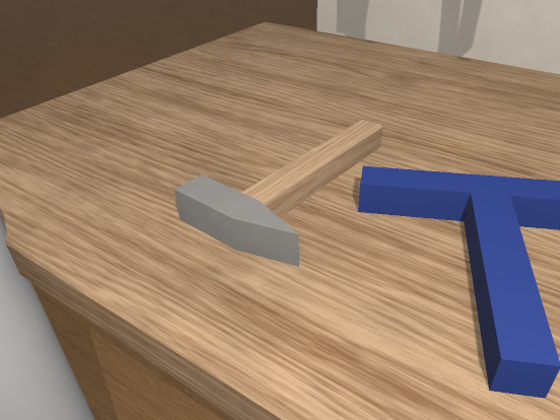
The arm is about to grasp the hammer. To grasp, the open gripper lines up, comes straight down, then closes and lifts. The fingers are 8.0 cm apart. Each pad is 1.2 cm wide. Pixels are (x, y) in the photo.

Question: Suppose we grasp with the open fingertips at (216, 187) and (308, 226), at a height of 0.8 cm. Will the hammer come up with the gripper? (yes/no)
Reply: yes
